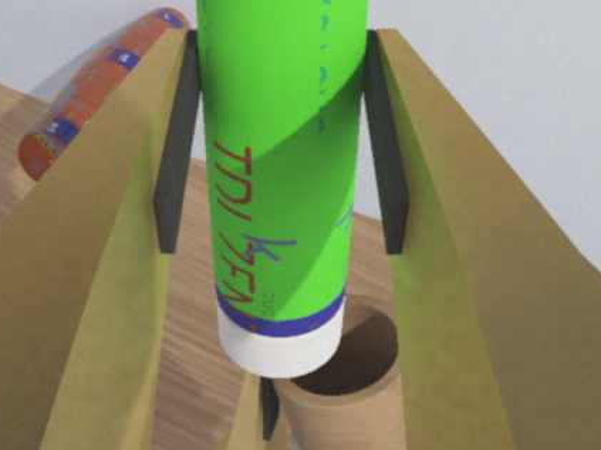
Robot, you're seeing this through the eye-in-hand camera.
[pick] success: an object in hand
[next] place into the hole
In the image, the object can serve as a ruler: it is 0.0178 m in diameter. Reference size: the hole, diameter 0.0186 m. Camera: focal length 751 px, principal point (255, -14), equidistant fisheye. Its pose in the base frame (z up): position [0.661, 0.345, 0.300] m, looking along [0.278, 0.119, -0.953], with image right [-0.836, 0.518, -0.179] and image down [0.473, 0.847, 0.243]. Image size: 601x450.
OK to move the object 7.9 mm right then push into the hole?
No. Swing the object's back end 12 deg left and 5 deg away from the camera, pivoting on its leading end. Then make that move, and slide it straight in.
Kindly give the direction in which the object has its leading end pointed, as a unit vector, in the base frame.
[0.53, 0.82, -0.21]
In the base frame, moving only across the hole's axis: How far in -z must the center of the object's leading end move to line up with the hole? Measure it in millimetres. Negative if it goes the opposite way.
2.1
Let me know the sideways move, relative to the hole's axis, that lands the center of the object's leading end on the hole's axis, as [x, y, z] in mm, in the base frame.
[-7.3, 2.3, -2.1]
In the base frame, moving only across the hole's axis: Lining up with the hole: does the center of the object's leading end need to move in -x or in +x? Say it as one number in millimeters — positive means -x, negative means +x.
7.3
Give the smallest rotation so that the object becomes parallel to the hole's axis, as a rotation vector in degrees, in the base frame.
[2, 2, 12]
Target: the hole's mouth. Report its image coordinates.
(339, 347)
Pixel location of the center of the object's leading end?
(279, 332)
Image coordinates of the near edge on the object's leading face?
(290, 375)
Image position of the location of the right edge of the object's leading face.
(331, 323)
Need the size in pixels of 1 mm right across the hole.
6.5
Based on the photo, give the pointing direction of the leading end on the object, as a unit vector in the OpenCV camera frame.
[0.02, 0.89, 0.45]
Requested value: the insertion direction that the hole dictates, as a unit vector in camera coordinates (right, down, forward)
[0.23, 0.89, 0.39]
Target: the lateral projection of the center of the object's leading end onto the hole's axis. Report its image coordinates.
(332, 318)
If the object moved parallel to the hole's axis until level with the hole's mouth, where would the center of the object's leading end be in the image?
(289, 360)
